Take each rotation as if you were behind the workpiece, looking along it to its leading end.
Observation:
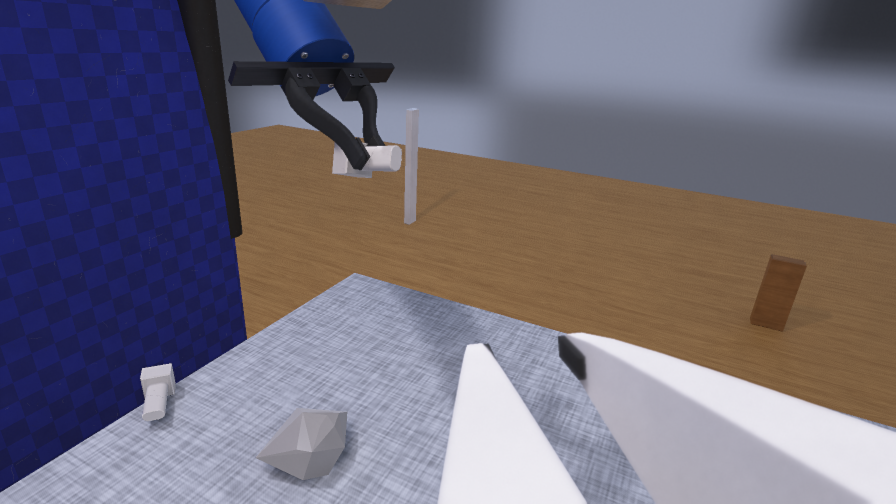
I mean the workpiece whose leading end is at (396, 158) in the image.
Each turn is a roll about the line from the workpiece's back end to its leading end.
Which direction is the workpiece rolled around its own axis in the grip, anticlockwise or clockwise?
Anticlockwise

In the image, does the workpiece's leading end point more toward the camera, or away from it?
Toward
